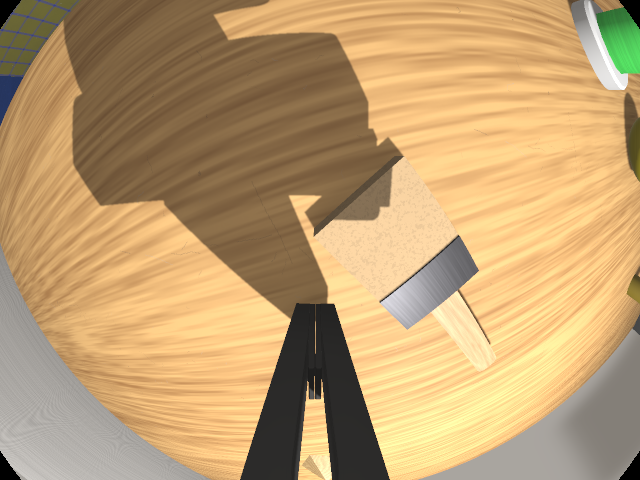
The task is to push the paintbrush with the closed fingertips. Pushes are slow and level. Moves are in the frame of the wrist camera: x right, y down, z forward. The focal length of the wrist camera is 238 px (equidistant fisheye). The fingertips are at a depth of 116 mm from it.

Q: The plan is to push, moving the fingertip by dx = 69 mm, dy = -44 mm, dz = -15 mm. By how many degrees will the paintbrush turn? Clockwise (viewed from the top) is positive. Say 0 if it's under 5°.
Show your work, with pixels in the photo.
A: The push goes from [315, 321] to [459, 233].
In the photo, it goes mostly right.
The center of mass is at [436, 291].
The push's line passes above the center of mass.
Pushing right, above the center of mass, turns it clockwise.
Answer: 36

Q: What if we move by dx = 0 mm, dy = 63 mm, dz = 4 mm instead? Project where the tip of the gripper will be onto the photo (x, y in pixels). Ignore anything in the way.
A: [316, 409]

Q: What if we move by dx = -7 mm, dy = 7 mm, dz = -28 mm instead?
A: [295, 358]
